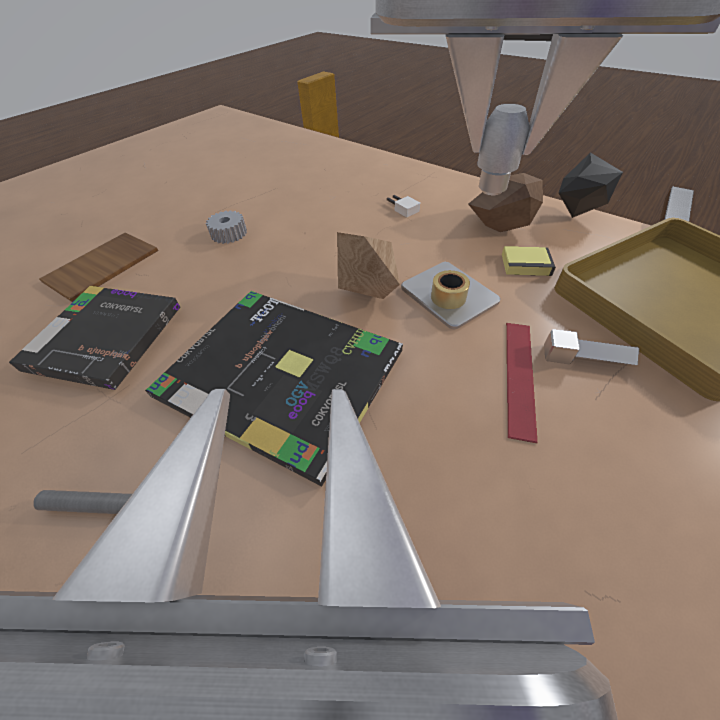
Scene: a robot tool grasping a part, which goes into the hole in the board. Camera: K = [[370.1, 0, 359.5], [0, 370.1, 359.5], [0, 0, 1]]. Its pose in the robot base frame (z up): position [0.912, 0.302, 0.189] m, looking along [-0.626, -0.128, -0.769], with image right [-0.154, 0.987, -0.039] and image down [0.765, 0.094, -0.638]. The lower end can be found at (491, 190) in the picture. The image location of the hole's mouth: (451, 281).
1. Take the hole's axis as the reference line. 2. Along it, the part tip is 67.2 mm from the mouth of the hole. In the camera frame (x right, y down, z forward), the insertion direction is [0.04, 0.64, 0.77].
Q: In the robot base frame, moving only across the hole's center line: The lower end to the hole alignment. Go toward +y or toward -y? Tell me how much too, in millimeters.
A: -y, 12.3 mm
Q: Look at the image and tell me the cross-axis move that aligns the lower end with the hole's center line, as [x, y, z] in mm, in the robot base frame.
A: [-3.5, -12.3, 0.0]
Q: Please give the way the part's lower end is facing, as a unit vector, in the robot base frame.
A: [0.02, 0.01, -1.00]
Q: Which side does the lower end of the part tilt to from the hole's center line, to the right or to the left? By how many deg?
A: Right, 0.5°
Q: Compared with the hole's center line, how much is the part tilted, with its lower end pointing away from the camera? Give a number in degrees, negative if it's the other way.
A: -1.0
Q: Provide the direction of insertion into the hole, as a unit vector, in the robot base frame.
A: [0.00, 0.00, -1.00]
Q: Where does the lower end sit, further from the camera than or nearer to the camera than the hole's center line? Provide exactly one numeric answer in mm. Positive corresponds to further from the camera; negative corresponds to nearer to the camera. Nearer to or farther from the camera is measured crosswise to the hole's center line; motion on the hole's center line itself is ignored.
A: -1.7
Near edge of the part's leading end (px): (491, 195)
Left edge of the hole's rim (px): (440, 279)
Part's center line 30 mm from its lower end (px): (505, 131)
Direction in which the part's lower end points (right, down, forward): [0.04, 0.65, 0.76]
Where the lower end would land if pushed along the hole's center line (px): (469, 285)
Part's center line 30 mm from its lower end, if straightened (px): (505, 131)
